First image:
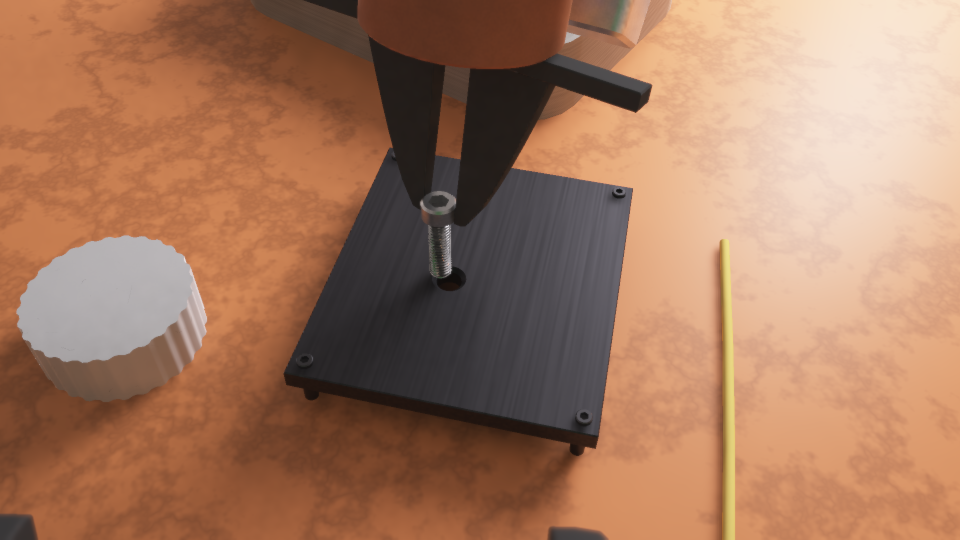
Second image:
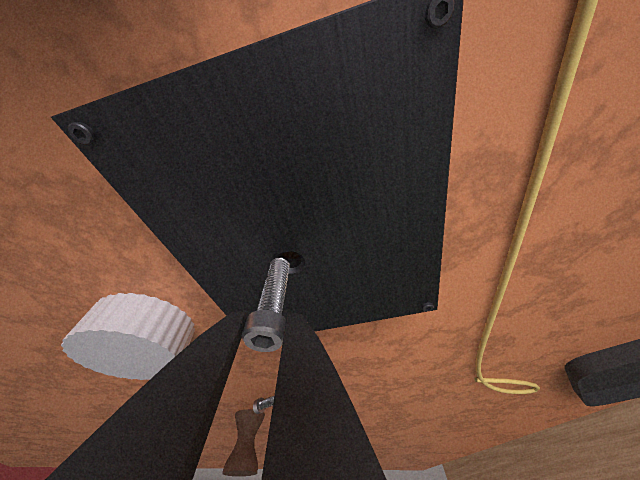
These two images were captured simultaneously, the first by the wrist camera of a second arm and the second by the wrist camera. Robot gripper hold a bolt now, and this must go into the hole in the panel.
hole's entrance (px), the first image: (449, 278)
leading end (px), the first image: (440, 271)
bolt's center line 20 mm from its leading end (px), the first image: (439, 230)
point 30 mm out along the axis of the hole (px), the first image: (449, 219)
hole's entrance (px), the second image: (290, 262)
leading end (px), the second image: (280, 264)
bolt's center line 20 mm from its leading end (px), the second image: (271, 304)
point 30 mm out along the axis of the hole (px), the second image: (282, 329)
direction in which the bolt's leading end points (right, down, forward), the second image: [0.01, -0.57, 0.82]
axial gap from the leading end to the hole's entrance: 1.6 mm
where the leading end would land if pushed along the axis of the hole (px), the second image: (280, 262)
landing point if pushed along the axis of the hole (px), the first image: (440, 274)
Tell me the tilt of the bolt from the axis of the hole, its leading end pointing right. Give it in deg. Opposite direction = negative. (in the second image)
+3
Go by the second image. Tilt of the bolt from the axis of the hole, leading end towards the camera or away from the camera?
away
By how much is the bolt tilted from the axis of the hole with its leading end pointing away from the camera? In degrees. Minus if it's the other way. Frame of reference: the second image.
+2
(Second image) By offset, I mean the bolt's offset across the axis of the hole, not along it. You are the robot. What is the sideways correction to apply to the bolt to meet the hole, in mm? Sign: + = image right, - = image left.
+3.8 mm
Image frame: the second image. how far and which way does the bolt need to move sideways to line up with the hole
3.8 mm right
